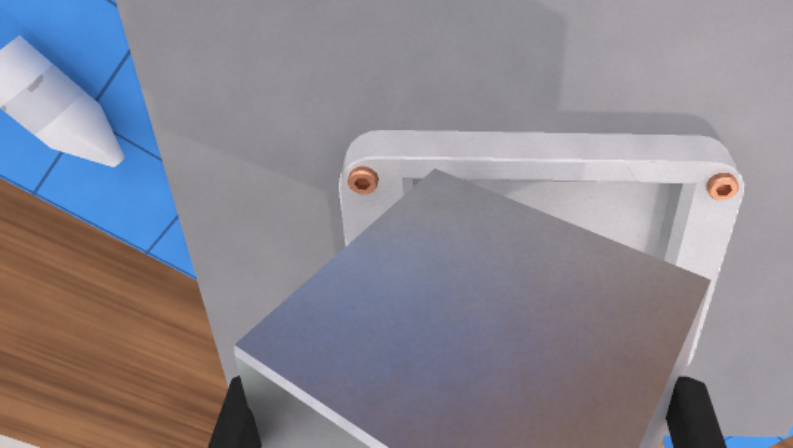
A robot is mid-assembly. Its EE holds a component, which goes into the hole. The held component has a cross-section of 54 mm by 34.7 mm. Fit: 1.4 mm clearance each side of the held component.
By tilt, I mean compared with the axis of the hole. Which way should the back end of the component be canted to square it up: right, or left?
It should be canted right.
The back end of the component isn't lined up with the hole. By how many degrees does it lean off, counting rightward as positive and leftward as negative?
-31°
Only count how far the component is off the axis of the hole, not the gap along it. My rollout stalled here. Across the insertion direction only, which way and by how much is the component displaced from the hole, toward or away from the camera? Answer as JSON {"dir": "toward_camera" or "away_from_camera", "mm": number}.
{"dir": "toward_camera", "mm": 8.8}
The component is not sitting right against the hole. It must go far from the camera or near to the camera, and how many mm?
Far from the camera, by 8.8 mm.
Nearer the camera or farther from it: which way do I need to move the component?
Farther from it.
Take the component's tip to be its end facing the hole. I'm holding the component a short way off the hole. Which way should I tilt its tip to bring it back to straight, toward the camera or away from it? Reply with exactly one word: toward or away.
toward
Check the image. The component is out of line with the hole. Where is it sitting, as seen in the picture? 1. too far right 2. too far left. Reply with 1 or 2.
1
